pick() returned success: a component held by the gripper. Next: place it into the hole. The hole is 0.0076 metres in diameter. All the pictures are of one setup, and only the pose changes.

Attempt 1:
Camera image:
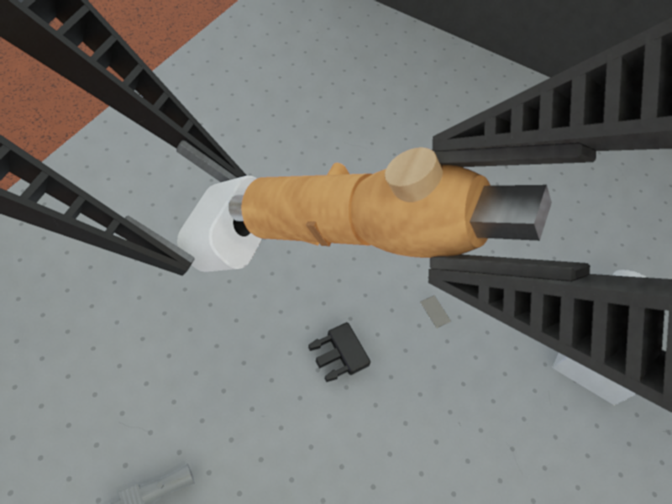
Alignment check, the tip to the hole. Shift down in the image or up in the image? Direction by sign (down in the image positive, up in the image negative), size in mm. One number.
+4.8
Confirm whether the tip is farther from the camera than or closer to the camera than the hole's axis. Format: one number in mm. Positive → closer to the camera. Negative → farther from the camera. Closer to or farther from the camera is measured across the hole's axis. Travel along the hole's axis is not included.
+5.7
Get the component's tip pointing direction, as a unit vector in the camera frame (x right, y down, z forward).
[-0.79, -0.06, 0.61]

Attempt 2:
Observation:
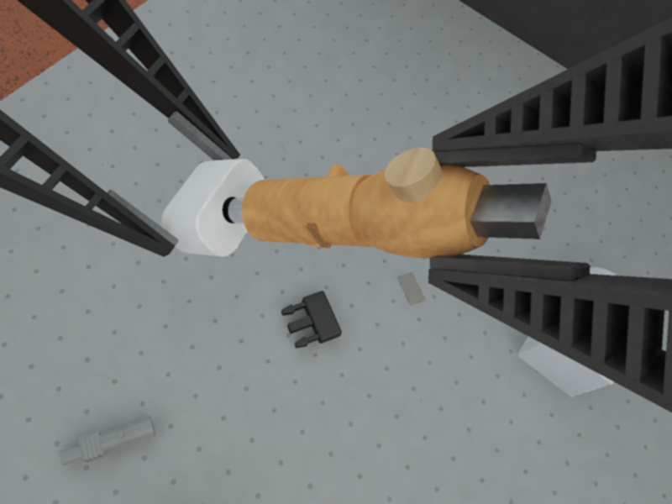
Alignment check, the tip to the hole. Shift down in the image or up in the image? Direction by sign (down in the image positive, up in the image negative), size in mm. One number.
-0.2
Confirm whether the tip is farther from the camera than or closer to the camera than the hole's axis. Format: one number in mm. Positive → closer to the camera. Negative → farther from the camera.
0.0
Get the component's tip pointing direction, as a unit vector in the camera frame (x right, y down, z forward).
[-0.79, -0.05, 0.62]
